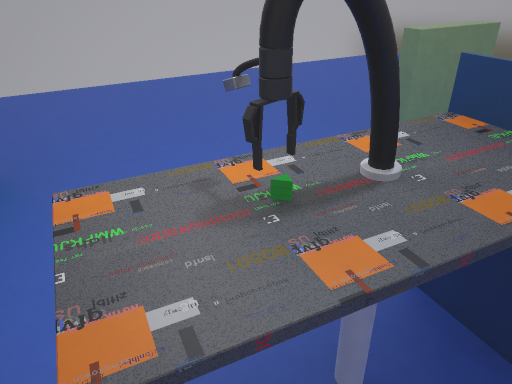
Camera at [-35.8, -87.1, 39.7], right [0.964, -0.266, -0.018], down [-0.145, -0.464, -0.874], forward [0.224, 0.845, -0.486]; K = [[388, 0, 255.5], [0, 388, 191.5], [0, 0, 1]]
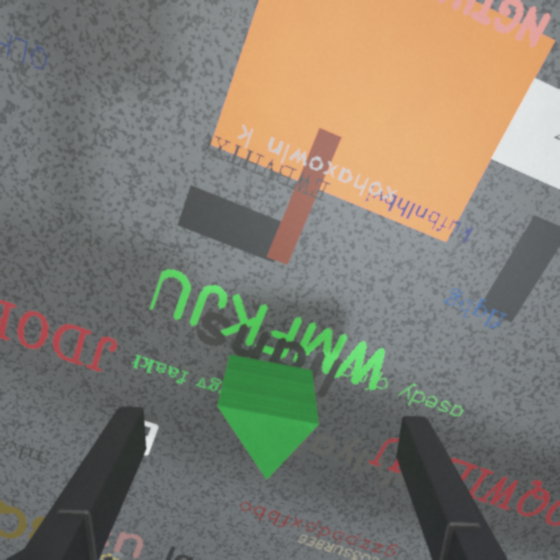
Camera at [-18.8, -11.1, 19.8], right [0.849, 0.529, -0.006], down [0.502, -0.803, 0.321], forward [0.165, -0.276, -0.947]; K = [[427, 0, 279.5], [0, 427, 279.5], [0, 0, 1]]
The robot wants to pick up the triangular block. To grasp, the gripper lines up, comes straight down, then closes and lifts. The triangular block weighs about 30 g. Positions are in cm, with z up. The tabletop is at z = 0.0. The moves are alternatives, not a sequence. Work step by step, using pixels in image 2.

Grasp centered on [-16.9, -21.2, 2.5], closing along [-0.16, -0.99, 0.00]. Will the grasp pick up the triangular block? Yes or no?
Open fingertips: [145, 418] and [264, 287]
Their height above the table: 2.5 cm
Way in: clear.
Between the pads: nothing. They close 0.7 cm to the side of it.
Answer: No

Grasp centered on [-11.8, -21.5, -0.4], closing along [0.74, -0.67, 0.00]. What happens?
Open fingertips: [266, 304] and [310, 443]
Their height above the table: -0.4 cm
Way in: a finger hits the table at [299, 461].
Answer: A finger hits the table on the way in.
